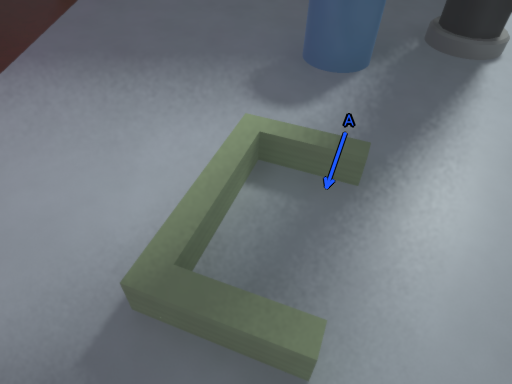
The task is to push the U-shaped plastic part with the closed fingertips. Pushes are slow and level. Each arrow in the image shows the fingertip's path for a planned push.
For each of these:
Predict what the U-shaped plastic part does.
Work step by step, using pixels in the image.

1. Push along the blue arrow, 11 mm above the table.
Center of mass: [246, 206]
Path: [345, 133] to [326, 187]
Looking along the push, its line passes 42 mm left of the center of mass.
Pushing on the left turns it clockwise.
Answer: It slides, and turns clockwise by about 15° (seen from above).
